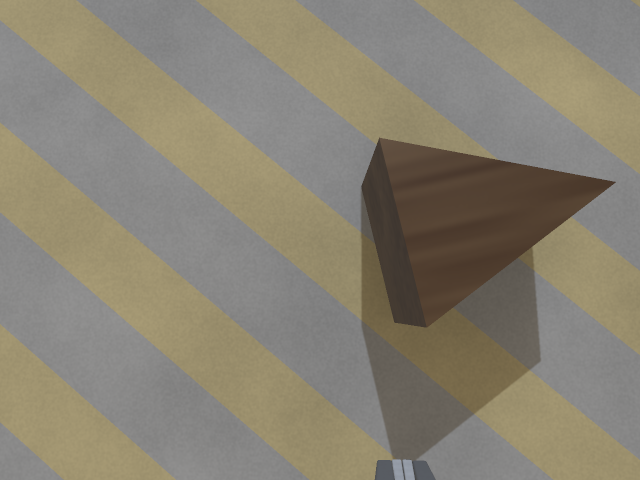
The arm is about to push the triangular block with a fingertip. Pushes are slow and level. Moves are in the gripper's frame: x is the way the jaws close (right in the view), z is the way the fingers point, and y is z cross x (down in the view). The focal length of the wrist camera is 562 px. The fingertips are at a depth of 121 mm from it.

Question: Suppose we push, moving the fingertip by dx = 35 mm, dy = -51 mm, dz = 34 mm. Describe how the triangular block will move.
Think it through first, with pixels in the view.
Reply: The push goes from (399, 473) to (555, 197).
In the view, it goes mostly up.
The center of mass is at (447, 230). Projected to the push's height, it's at (439, 235).
The push's line passes right of the center of mass.
Pushing up, right of the center of mass, turns it counterclockwise.
Answer: It slides, and turns counterclockwise by about 15° (seen from above).
